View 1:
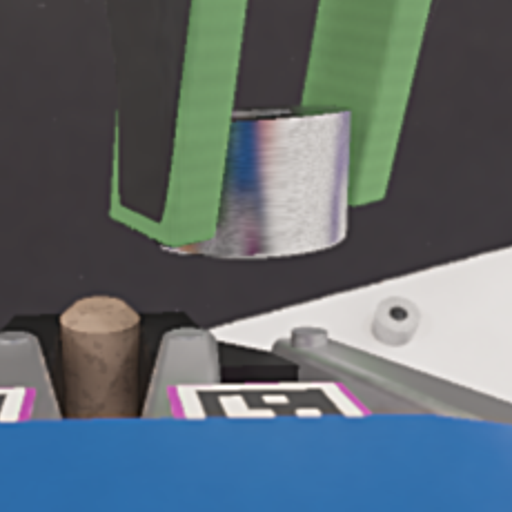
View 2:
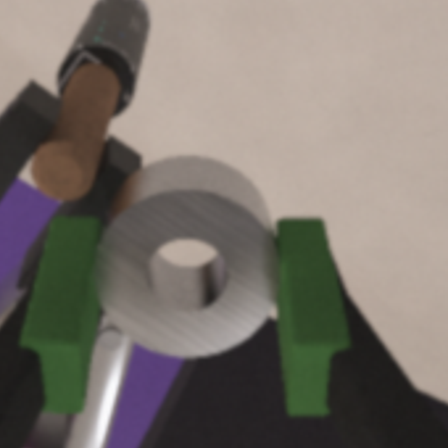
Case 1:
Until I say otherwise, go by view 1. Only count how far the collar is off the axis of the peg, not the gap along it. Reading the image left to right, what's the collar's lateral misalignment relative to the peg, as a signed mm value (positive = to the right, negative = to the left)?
+22.2 mm

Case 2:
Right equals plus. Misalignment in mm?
22.2 mm

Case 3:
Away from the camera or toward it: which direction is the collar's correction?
Toward the camera.

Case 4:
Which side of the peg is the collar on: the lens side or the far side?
the far side

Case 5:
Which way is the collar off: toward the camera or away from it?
Away from the camera, 9.9 mm.

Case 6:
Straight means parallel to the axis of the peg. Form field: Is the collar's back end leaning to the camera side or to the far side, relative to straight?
The back end leans 3.1° to the far side.

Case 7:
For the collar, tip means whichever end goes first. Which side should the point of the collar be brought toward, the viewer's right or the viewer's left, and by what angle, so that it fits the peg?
The viewer's left, 2.6°

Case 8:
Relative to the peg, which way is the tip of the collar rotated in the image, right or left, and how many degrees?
Right, 2.6 degrees
